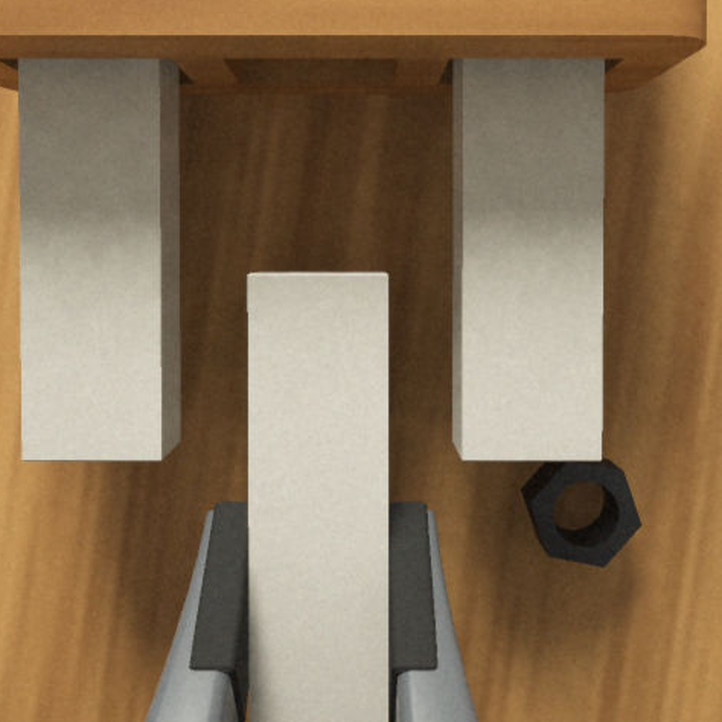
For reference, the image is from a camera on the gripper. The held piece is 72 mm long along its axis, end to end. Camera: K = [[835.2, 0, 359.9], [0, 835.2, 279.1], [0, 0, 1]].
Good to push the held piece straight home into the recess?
Yes. It's lined up and straight, so push it straight in.
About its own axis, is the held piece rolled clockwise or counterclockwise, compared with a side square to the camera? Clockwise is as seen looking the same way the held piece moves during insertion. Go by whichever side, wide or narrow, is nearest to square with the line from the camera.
Counterclockwise
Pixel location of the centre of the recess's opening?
(313,72)
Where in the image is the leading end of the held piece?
(320,272)
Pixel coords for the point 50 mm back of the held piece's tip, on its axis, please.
(320,601)
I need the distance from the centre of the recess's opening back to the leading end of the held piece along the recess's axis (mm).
30.0 mm
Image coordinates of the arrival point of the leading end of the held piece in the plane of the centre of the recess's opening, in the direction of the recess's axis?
(320,72)
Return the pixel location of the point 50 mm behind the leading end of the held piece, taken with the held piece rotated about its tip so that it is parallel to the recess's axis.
(320,601)
